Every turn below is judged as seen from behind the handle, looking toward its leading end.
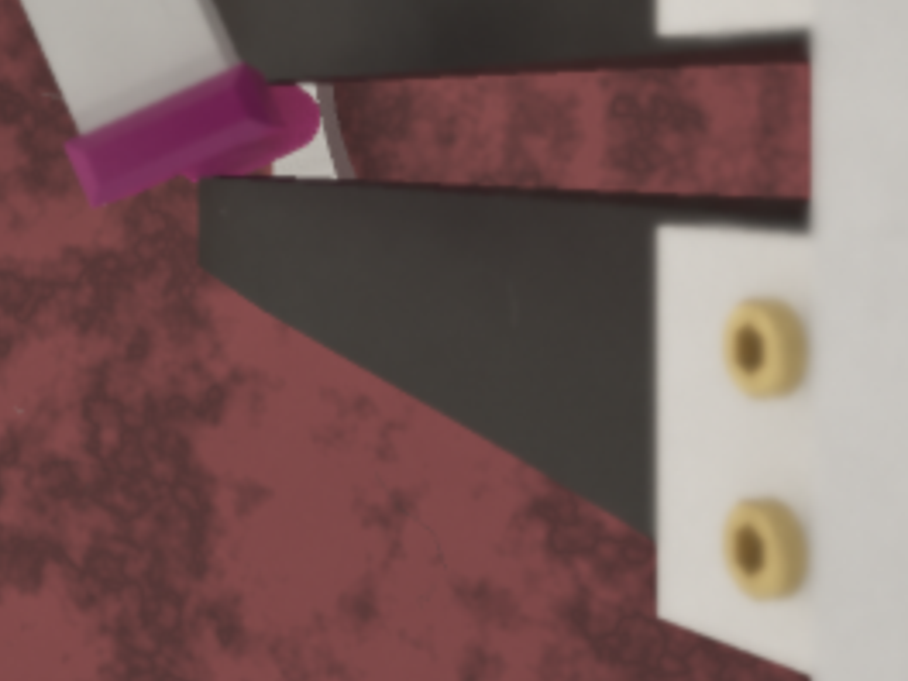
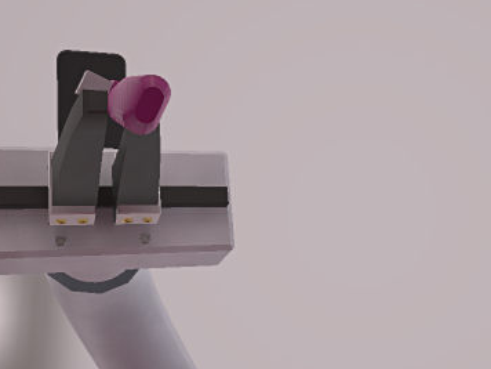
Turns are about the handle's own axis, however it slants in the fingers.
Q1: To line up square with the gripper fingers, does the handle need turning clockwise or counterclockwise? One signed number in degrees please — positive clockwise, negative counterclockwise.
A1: 24.1
